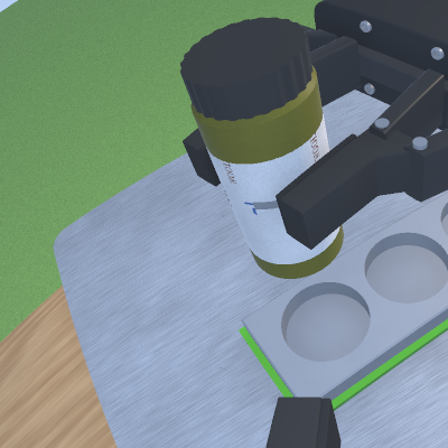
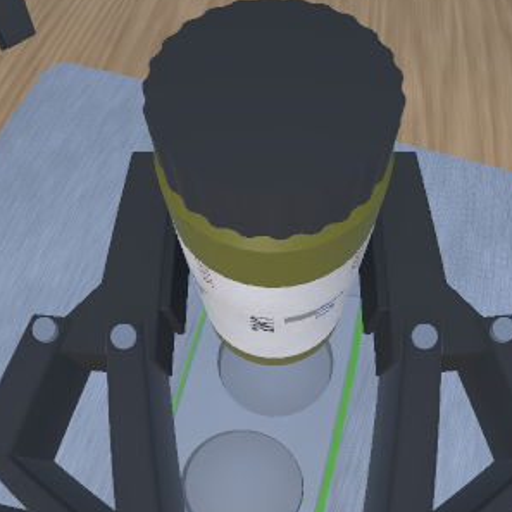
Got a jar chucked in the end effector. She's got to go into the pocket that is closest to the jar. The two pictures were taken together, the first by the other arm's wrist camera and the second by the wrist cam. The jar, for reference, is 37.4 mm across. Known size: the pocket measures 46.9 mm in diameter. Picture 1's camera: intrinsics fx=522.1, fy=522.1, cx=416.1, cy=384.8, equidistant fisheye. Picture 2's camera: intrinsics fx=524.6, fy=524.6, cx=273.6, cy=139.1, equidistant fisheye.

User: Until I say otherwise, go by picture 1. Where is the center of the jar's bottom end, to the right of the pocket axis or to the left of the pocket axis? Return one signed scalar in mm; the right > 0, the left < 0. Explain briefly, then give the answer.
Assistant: Lower end at (298, 242), pocket at (325, 320)
Gap along the axis ≈ 69.5 mm
Pushed straight in, it lands at (323, 323)
Its miss has a component of 2.8 px to the left
Scale that way ≈ 1.94 px/mm
Offset = 2.8 / 1.94 = 1.4 mm
=> -1.4
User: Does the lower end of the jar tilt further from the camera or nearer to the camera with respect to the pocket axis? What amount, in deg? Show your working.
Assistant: If it were straight, the jar would be seen about 39° from end-on
It's seen about 39° from end-on
Its rear end leans 39 - 39 = 0°
=> 0 deg
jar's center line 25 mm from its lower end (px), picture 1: (285, 202)
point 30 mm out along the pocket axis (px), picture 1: (315, 289)
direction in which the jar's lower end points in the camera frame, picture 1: [-0.01, 0.36, 0.93]
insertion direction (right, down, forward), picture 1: [-0.01, 0.36, 0.93]
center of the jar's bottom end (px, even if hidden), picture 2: (274, 303)
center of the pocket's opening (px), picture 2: (275, 360)
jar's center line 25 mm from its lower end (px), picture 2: (274, 270)
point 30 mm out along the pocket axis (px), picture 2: (275, 343)
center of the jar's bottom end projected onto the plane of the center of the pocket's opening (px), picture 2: (274, 355)
